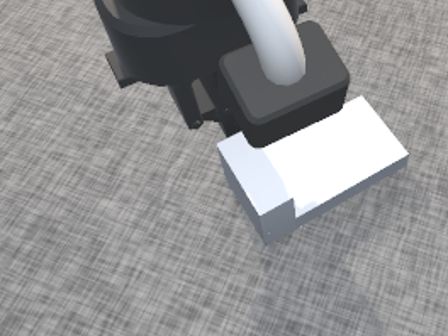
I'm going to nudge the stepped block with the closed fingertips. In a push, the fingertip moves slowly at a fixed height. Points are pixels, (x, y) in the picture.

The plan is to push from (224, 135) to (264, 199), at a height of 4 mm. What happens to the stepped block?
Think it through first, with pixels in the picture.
In the picture, it goes mostly down.
The center of mass is at (301, 170). Projected to the push's height, it's at (301, 176).
The push's line passes left of the center of mass.
Pushing down, left of the center of mass, turns it counterclockwise.
Answer: It slides, and turns counterclockwise by about 35° (seen from above).
